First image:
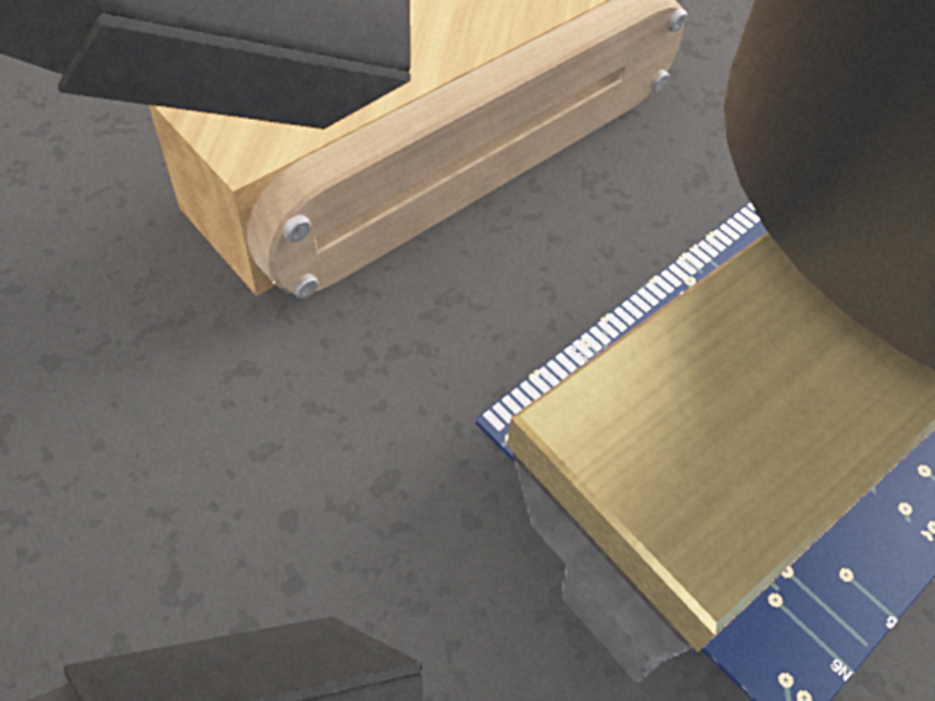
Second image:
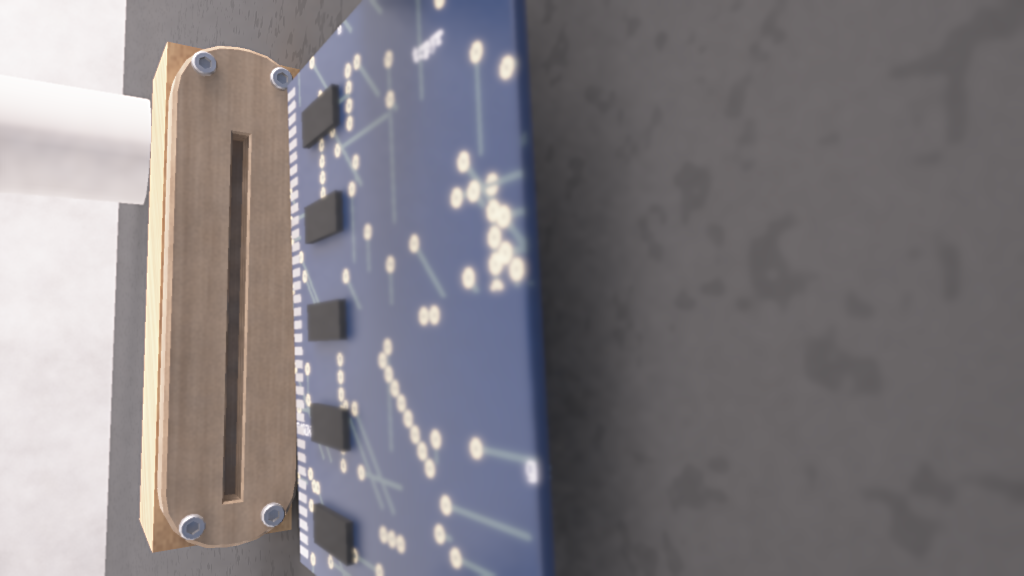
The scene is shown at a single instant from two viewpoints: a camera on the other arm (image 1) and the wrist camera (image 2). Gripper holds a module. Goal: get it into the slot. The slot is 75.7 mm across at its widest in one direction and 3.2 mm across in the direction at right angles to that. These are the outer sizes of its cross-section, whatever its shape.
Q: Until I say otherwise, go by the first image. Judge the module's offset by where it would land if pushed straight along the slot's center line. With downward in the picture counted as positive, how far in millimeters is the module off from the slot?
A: +1.4 mm
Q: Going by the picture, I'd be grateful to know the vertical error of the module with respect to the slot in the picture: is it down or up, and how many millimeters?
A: Down, 1.4 mm
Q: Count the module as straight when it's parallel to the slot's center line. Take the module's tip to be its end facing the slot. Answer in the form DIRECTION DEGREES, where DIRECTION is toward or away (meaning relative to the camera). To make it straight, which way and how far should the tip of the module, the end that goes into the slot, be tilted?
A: away 2
